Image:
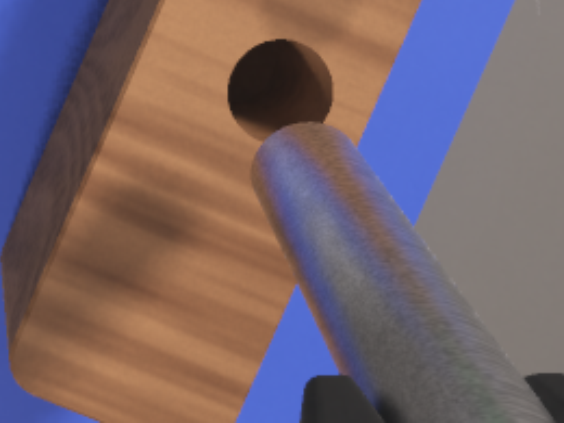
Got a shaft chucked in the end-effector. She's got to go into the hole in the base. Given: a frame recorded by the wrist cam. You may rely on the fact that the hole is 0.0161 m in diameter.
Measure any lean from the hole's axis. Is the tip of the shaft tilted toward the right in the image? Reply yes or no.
yes
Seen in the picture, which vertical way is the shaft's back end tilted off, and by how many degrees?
Down, 11°
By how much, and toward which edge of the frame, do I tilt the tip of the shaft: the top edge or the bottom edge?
11° toward the bottom edge
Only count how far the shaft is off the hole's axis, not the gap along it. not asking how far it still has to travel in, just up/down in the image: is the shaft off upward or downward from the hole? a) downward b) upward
a
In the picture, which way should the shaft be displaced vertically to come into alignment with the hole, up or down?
Up
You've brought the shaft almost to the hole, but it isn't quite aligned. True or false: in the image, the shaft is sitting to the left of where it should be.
True
